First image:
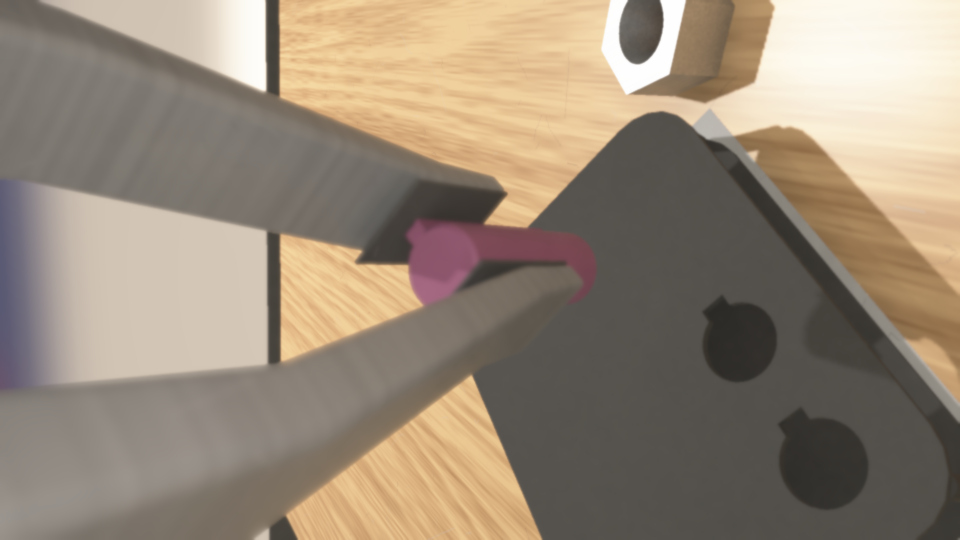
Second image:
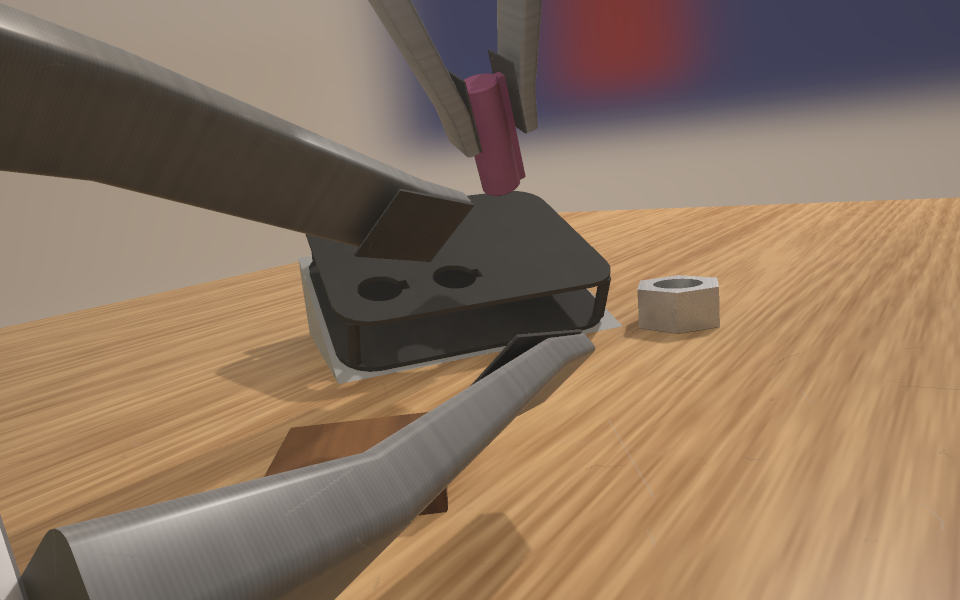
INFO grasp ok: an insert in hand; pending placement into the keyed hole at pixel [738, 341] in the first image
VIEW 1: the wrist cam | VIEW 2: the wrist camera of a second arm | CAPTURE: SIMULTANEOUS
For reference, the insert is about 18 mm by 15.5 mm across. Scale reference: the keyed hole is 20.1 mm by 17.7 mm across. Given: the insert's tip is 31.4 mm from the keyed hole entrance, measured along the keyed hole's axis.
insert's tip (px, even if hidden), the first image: [565, 268]
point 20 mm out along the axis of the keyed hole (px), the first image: [689, 325]
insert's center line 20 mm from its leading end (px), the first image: [515, 268]
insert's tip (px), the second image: [501, 186]
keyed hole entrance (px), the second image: [454, 276]
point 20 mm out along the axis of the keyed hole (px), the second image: [456, 232]
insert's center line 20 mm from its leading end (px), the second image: [491, 141]
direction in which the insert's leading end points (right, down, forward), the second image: [0.22, 0.75, 0.63]
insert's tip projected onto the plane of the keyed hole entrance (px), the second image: [496, 253]
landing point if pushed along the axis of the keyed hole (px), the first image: [648, 297]
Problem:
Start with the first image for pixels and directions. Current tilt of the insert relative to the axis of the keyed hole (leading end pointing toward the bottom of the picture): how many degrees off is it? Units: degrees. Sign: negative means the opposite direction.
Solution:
-9
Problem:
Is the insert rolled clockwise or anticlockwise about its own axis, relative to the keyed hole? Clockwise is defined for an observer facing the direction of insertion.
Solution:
anticlockwise
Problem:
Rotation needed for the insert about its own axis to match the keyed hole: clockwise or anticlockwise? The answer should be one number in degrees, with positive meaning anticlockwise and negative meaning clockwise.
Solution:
-3
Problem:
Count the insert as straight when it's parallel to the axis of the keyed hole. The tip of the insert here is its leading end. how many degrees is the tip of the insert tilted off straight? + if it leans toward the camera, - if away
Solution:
-14°
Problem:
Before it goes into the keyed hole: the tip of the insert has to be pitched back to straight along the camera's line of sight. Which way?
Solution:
Toward the lens
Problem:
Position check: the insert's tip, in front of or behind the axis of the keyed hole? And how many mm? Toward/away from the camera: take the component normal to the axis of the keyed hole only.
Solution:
26.3 mm behind
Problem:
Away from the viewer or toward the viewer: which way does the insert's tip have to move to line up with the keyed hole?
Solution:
toward
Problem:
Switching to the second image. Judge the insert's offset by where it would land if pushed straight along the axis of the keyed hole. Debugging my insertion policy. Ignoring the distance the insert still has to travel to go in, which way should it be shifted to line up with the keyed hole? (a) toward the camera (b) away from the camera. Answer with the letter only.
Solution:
a
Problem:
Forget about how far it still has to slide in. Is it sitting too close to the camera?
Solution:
No
